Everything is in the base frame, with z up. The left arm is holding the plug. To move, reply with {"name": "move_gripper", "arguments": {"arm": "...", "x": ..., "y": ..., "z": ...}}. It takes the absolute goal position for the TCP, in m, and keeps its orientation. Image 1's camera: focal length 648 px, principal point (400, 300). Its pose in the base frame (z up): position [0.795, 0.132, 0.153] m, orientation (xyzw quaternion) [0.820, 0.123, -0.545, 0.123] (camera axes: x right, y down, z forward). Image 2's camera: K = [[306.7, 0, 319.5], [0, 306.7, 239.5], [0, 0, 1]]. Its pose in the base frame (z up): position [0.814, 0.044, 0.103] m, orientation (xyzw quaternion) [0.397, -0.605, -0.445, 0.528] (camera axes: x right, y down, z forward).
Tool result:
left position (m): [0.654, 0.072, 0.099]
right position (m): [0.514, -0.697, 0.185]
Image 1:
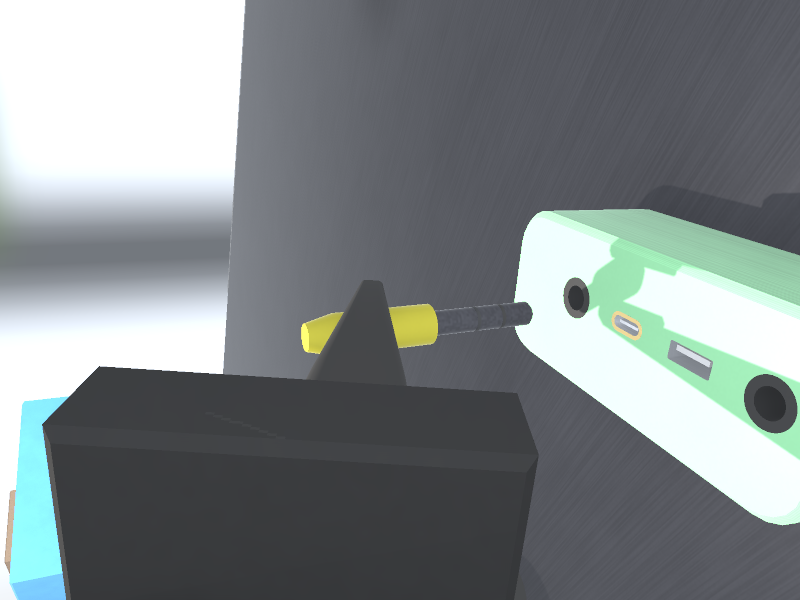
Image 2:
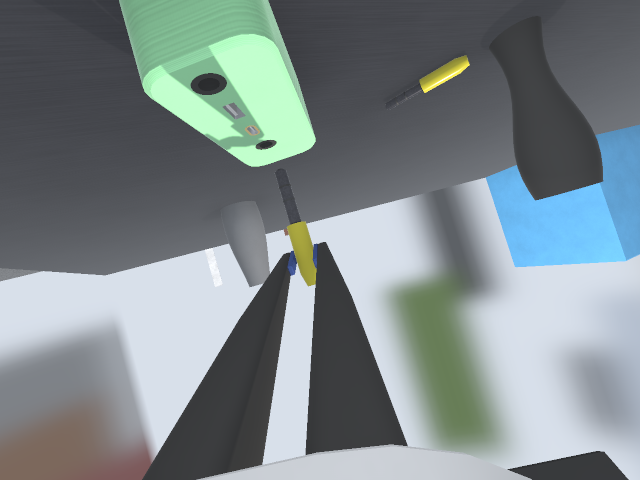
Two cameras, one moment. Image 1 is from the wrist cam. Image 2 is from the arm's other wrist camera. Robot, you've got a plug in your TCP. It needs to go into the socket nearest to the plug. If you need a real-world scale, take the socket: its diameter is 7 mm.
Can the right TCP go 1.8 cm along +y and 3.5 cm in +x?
{"name": "move_gripper", "arguments": {"arm": "right", "x": 0.549, "y": -0.679, "z": 0.185}}
